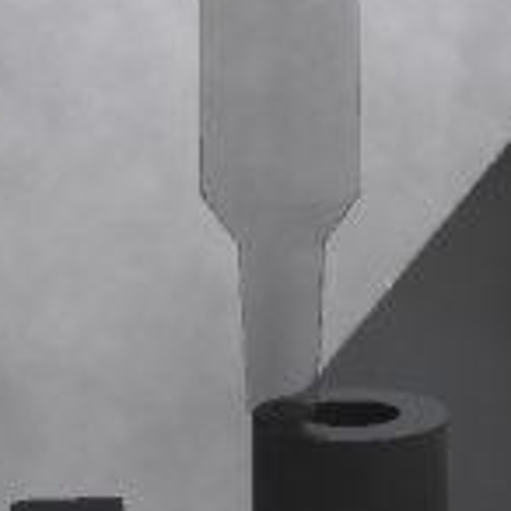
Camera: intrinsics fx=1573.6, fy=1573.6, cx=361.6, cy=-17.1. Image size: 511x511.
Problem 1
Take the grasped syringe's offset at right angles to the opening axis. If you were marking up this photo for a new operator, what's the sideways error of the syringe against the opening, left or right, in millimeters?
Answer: Left, 4 mm
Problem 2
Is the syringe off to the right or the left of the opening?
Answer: It's off to the left.
